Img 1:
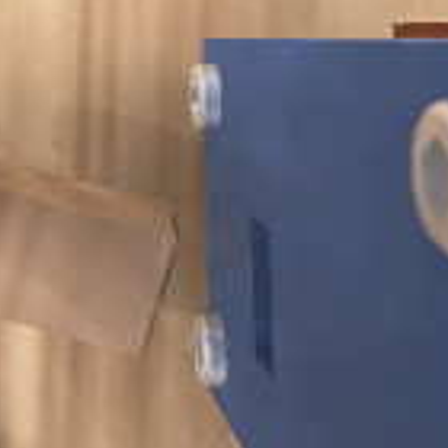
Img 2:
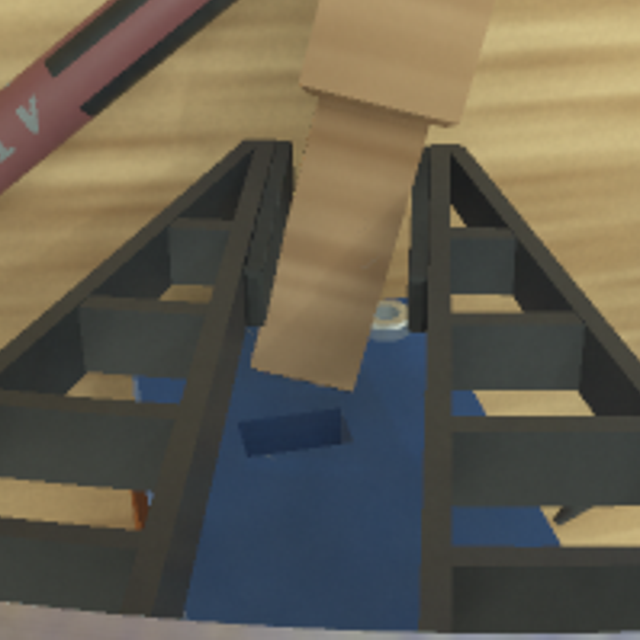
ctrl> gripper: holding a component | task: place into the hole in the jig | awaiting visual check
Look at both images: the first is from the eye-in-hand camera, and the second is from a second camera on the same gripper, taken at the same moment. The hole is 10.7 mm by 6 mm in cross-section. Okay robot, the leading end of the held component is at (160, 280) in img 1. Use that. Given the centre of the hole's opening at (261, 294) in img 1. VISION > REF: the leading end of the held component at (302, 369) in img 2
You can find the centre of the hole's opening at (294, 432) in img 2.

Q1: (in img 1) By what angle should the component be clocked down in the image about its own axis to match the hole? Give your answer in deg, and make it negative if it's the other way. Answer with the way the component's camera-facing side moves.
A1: -17

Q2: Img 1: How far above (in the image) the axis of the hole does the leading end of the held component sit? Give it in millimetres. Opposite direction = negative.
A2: 1.0

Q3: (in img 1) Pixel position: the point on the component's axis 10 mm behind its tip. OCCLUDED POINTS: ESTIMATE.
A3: (34, 247)

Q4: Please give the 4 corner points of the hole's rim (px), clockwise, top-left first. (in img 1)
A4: (251, 216), (270, 230), (273, 380), (254, 355)

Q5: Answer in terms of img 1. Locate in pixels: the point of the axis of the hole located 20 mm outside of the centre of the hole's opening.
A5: (0, 294)

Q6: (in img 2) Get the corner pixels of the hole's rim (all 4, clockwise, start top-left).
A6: (236, 421), (340, 408), (354, 442), (247, 457)

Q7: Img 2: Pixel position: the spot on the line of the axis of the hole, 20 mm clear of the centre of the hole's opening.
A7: (289, 264)

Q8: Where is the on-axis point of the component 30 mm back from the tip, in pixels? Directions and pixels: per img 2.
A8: (377, 94)

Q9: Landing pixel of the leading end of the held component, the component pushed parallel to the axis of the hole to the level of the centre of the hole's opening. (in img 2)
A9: (304, 430)

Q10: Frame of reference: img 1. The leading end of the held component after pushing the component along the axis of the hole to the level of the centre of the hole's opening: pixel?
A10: (261, 280)
